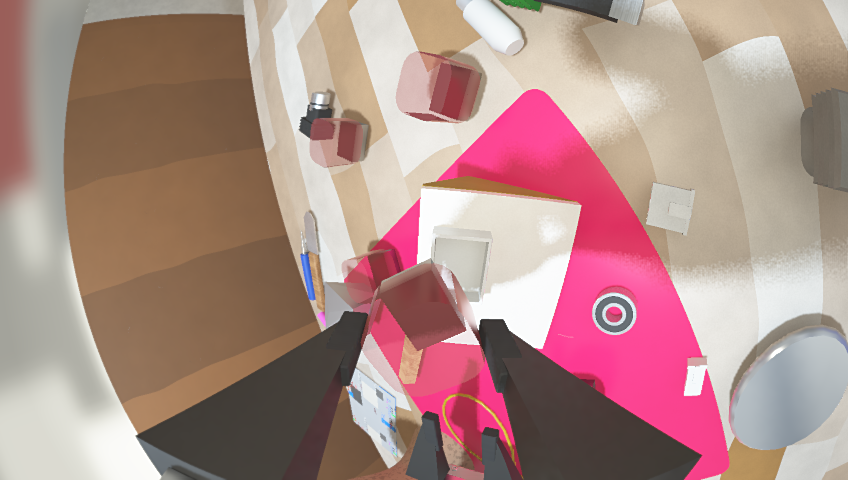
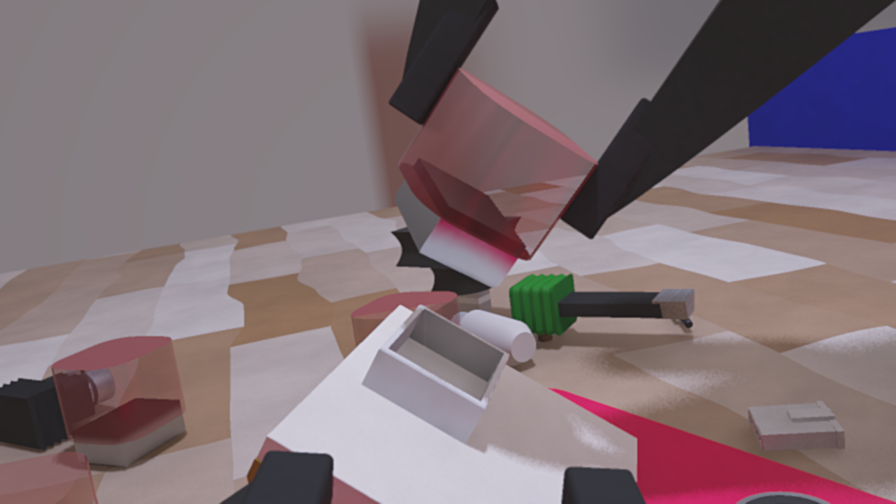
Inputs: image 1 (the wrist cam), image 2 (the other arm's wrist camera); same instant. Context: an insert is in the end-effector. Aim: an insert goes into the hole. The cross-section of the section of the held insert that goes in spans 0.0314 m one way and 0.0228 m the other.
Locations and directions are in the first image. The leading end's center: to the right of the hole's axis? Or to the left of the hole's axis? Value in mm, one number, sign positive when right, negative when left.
-14.6
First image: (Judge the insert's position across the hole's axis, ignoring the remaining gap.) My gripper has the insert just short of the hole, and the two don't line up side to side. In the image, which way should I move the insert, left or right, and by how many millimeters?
Right, 14.6 mm
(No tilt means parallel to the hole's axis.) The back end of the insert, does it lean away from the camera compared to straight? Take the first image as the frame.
No
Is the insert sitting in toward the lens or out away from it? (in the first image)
out
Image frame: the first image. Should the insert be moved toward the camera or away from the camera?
toward the camera
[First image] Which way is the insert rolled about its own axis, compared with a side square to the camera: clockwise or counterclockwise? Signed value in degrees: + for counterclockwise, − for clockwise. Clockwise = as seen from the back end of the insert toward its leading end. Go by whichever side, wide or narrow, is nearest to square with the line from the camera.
27
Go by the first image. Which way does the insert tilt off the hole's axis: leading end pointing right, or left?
Left
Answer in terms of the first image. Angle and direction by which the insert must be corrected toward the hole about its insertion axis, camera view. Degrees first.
31° clockwise
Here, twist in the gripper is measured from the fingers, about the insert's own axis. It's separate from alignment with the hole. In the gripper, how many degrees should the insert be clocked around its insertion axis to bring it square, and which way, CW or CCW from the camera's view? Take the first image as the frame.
31° CW
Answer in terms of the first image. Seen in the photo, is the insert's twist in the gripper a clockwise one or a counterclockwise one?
It's a counterclockwise twist.
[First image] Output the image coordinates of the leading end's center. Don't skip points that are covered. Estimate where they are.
(423, 297)
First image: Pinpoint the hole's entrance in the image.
(458, 271)
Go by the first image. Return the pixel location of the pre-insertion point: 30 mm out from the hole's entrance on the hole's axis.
(457, 305)
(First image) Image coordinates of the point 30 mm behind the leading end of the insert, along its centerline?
(424, 340)
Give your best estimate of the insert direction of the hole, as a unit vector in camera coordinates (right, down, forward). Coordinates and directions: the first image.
[0.11, -0.36, 0.93]
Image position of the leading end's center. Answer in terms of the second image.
(442, 242)
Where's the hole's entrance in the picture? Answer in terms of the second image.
(450, 351)
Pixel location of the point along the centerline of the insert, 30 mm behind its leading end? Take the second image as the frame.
(508, 142)
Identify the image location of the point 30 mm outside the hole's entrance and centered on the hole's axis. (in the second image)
(502, 253)
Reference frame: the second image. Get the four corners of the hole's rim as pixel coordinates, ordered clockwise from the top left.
(424, 308), (504, 353), (481, 401), (387, 348)
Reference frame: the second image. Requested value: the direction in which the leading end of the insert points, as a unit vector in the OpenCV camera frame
[-0.54, 0.80, 0.26]
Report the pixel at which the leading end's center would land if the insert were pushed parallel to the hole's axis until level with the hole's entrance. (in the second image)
(400, 324)
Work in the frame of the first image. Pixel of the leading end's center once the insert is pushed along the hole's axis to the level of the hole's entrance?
(429, 270)
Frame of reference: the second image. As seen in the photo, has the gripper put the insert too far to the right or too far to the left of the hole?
It has put it too far to the left.
